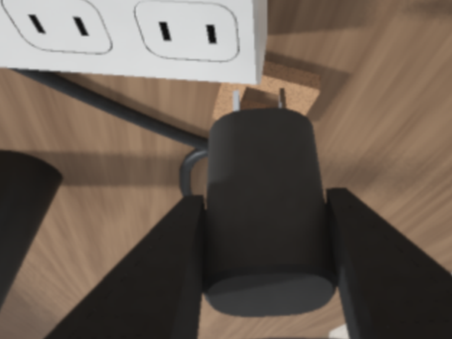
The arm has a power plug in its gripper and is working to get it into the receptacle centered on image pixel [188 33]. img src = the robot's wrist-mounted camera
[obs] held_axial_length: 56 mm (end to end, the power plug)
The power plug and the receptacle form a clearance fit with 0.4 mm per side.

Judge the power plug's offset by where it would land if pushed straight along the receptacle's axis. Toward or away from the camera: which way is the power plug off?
Away from the camera
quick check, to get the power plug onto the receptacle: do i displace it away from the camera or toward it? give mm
toward the camera, 10.8 mm
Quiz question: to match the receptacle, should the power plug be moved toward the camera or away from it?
Toward it
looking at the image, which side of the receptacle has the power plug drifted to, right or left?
right
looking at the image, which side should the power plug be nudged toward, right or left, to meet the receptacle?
left
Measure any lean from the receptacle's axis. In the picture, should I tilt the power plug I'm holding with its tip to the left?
No
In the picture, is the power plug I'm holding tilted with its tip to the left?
Yes
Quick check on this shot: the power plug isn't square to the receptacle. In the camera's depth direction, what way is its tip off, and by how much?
Away from the camera, 9°
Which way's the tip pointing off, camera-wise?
Away from the camera.
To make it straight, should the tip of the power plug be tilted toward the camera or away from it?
The tip should be tilted 9° toward the camera.
